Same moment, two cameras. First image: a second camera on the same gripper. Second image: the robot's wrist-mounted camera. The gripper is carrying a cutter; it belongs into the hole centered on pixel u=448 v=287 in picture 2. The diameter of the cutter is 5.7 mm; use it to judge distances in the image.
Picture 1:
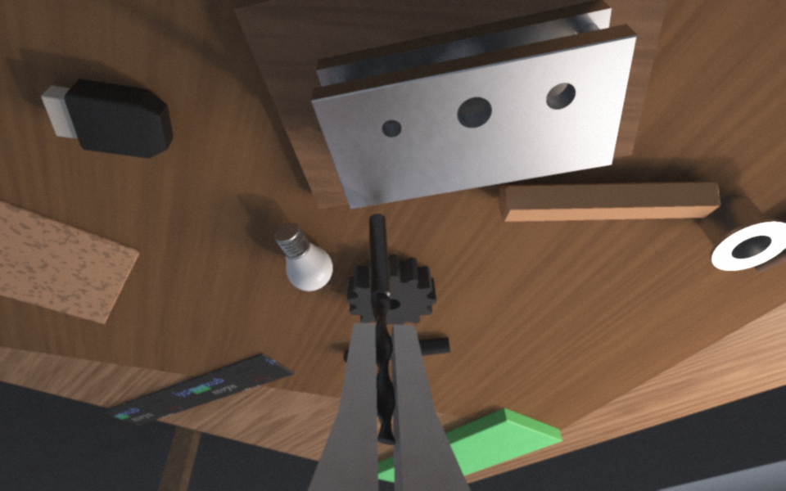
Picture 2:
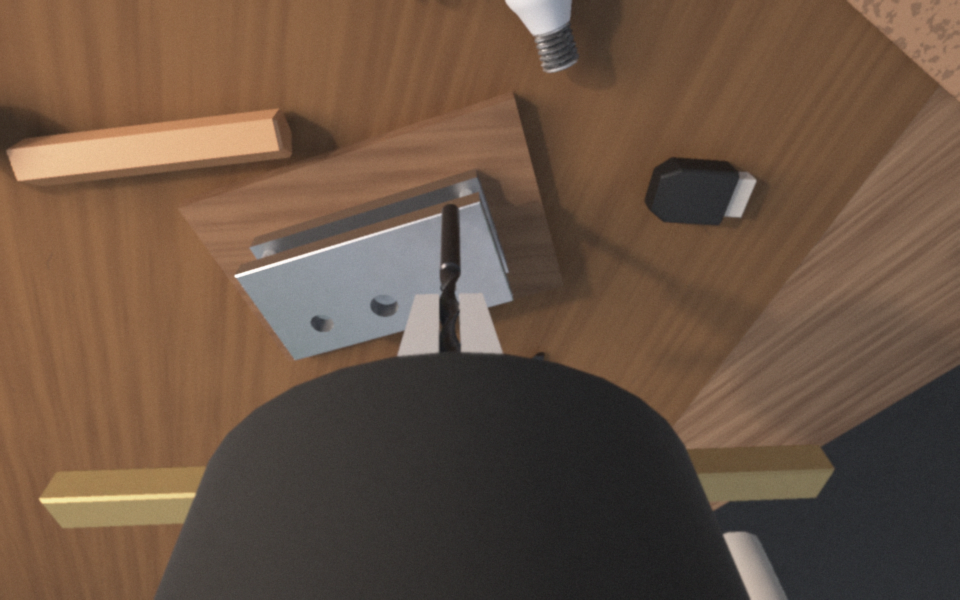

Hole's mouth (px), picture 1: (391, 128)
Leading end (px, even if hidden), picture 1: (377, 218)
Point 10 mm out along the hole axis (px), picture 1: (392, 148)
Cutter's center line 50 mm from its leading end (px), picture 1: (382, 348)
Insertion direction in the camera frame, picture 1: [-0.03, -0.73, 0.68]
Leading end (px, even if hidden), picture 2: (450, 211)
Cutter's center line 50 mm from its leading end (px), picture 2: (449, 312)
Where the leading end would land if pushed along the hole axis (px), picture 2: (450, 204)
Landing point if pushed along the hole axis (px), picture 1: (377, 210)

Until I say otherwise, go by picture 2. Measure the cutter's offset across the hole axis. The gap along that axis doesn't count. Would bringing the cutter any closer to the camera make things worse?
Yes

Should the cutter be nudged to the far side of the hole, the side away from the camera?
Yes

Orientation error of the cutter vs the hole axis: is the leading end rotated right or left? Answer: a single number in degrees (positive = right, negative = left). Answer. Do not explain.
+1

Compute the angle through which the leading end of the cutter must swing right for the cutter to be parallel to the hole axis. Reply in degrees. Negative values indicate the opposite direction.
-1

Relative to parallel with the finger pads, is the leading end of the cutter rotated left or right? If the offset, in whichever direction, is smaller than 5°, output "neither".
neither

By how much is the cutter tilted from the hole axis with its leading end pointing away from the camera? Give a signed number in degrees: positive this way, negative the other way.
-1

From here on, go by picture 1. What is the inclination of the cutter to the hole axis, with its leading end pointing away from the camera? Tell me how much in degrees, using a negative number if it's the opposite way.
0
